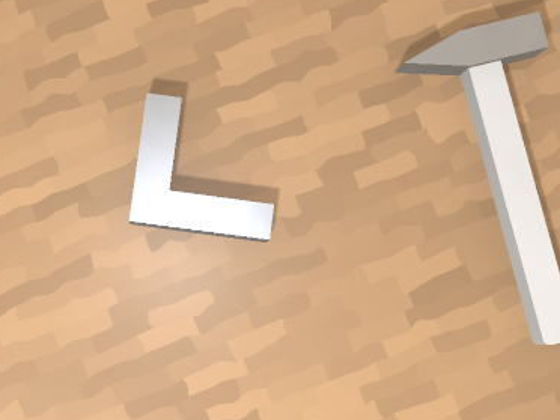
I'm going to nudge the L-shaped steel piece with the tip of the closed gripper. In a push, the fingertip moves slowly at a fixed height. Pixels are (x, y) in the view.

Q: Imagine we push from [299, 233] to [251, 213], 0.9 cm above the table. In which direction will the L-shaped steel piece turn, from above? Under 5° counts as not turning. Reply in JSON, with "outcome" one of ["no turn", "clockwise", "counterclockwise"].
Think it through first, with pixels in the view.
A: In the view, it goes mostly left.
The center of mass is at [183, 186].
The push's line passes through the center of mass.
Pushing left, through the center of mass, slides it with almost no turn.
Answer: {"outcome": "no turn"}
